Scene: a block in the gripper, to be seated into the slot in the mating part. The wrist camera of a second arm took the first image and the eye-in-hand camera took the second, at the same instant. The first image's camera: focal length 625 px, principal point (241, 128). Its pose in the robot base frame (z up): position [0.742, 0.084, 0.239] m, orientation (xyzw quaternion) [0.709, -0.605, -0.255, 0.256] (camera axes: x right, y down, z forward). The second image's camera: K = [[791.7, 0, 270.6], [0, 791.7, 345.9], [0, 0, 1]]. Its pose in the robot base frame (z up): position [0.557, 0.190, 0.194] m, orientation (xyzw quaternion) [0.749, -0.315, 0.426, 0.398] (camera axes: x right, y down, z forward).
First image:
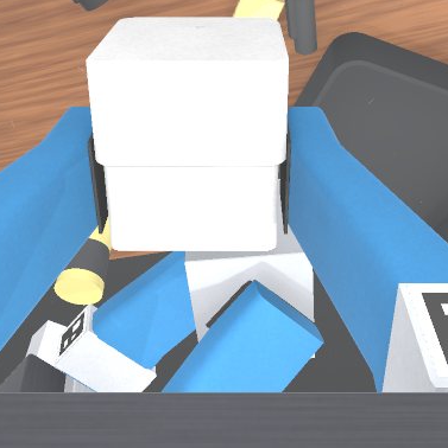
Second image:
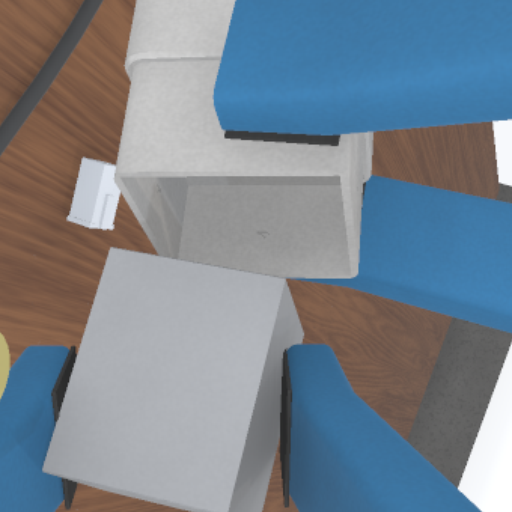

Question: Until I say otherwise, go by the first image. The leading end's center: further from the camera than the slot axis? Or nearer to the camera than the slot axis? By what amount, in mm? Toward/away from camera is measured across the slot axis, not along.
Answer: 6.9 mm further
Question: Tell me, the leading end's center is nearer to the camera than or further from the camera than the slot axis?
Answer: further
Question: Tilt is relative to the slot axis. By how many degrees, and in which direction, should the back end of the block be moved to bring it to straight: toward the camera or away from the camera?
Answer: 9°, toward the camera
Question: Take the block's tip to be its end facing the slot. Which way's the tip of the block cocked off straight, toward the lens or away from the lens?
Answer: Toward
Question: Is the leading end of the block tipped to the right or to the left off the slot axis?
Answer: left
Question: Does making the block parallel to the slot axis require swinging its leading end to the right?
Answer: yes
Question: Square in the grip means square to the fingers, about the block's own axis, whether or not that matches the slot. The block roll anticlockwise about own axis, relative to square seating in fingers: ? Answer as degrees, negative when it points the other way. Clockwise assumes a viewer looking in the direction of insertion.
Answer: +10
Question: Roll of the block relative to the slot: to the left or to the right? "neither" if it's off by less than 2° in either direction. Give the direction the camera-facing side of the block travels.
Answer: neither
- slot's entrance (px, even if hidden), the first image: (198, 208)
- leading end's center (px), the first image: (246, 216)
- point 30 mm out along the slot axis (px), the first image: (201, 308)
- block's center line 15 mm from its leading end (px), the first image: (250, 258)
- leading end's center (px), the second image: (215, 292)
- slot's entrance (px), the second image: (246, 231)
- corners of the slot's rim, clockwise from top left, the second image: (119, 176), (339, 175), (351, 275), (176, 273)
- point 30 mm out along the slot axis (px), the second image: (228, 399)
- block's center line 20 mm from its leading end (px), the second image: (187, 397)
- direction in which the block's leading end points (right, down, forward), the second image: [0.23, -0.94, 0.24]
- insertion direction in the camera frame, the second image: [0.09, -0.94, 0.34]
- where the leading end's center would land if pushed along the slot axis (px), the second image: (219, 261)
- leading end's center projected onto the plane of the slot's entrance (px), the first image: (246, 194)
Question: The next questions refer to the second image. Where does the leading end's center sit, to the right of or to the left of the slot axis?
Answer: left
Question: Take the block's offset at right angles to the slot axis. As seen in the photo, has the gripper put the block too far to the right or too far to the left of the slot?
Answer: It has put it too far to the left.
